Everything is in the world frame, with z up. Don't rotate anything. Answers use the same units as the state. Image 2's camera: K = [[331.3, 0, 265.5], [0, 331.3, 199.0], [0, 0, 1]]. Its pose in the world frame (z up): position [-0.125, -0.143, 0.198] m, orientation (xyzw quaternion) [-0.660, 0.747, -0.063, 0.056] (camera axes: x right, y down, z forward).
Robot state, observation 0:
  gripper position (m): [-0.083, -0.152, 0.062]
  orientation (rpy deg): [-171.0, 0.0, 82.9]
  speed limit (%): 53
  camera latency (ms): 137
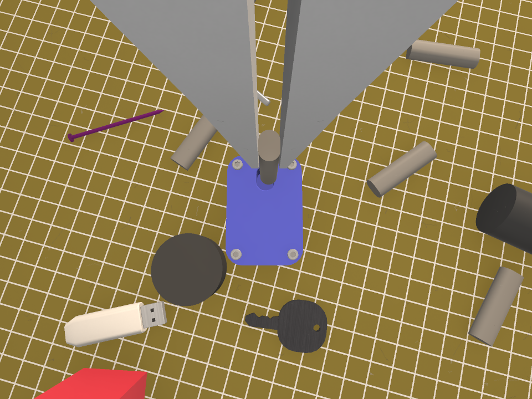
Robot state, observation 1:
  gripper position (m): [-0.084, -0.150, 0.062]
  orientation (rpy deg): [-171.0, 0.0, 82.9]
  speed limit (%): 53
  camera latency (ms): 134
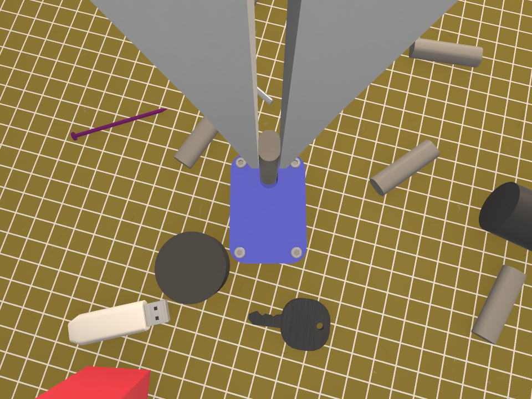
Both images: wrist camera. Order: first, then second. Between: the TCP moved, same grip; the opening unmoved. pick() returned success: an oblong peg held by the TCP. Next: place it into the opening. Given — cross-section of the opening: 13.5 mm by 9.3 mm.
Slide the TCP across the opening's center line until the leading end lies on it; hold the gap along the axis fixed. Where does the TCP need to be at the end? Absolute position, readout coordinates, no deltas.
[-0.084, -0.150, 0.062]
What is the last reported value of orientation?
[-171.0, 0.0, 82.9]
